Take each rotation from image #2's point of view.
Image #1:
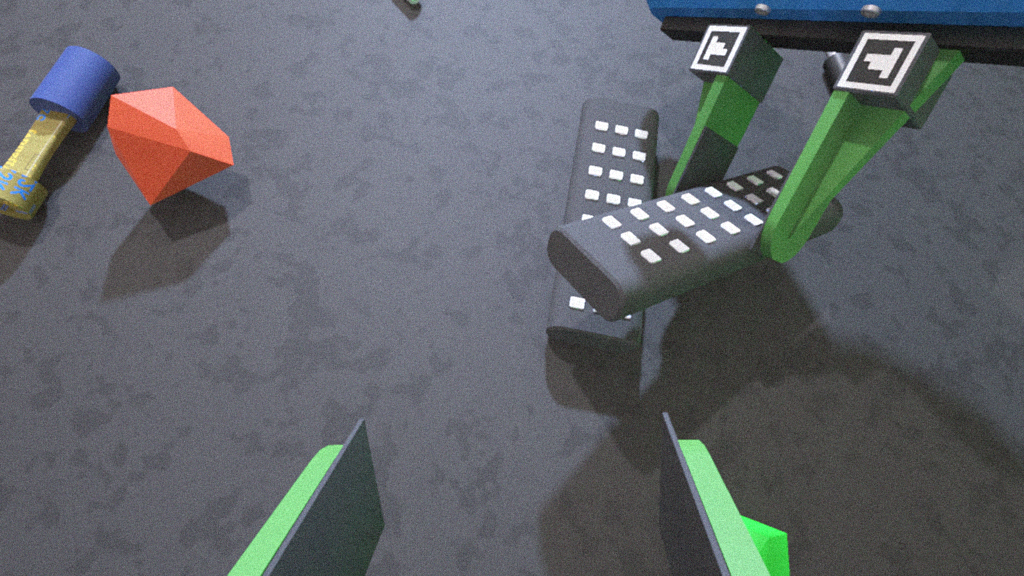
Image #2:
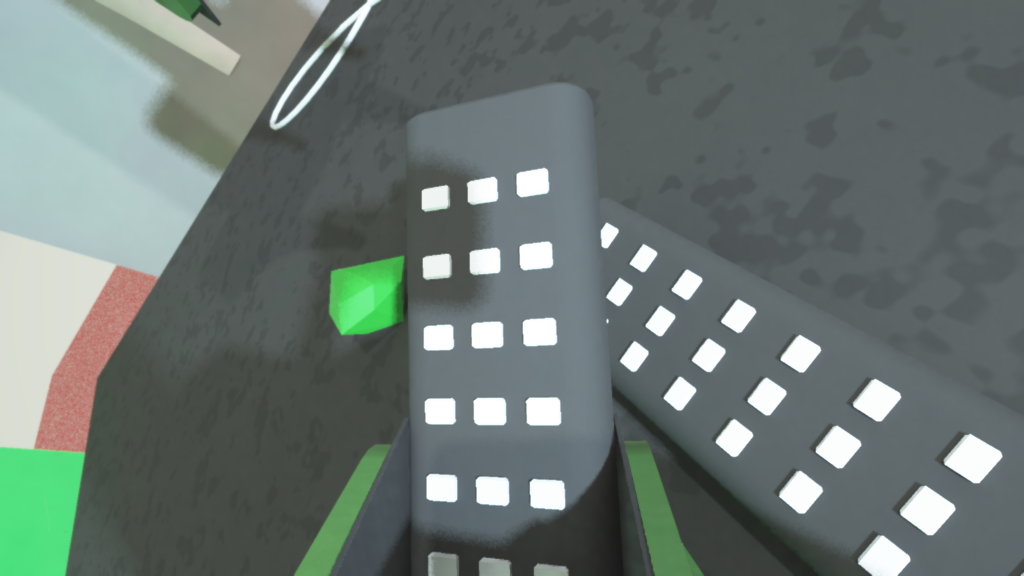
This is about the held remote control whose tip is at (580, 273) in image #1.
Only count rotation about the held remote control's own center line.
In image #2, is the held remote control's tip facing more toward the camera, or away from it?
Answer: Away

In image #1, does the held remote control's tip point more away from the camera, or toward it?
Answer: Toward

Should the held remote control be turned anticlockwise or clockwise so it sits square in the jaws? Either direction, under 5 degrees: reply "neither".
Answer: Clockwise
